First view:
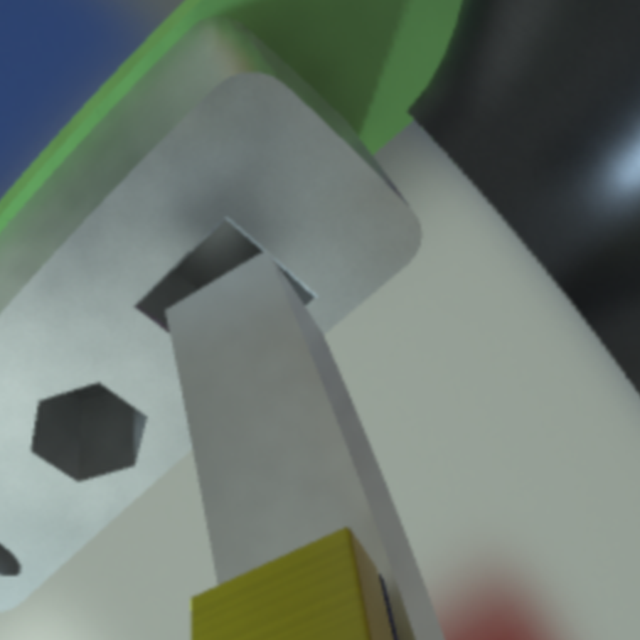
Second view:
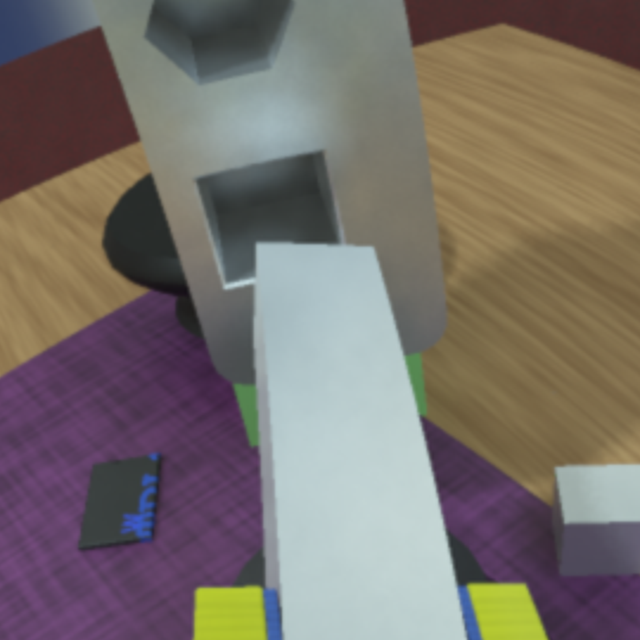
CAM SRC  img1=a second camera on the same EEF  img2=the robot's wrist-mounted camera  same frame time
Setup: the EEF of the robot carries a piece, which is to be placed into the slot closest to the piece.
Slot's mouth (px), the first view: (227, 301)
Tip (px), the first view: (246, 321)
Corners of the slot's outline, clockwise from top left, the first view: (138, 306), (226, 220), (315, 299), (228, 376)
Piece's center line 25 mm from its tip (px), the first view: (271, 400)
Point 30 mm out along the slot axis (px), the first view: (244, 379)
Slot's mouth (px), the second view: (273, 220)
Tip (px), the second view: (311, 292)
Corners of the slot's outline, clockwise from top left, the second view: (195, 180), (323, 152), (345, 261), (226, 286)
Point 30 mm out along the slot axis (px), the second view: (292, 297)
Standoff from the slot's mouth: 0.0208 m
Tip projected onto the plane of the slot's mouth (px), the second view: (297, 240)
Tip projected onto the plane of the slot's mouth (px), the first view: (233, 272)
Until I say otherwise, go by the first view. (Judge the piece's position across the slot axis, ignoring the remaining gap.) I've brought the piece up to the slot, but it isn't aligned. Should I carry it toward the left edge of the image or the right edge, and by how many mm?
The left edge, 2.5 mm
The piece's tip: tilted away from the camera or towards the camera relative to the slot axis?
Towards
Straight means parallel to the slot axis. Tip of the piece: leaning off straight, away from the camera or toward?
Toward
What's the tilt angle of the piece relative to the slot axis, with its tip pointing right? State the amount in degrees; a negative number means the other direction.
-2
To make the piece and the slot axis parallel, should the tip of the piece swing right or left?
Right
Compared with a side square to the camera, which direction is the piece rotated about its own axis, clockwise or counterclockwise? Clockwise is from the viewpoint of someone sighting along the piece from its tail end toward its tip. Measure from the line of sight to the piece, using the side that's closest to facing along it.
Counterclockwise
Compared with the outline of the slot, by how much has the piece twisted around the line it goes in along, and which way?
Clockwise, 14°.
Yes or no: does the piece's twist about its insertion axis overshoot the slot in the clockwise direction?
Yes
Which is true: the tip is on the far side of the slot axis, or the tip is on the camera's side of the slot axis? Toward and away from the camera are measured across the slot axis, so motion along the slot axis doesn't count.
Camera's side
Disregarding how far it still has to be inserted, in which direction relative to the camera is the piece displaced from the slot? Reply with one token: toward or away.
toward
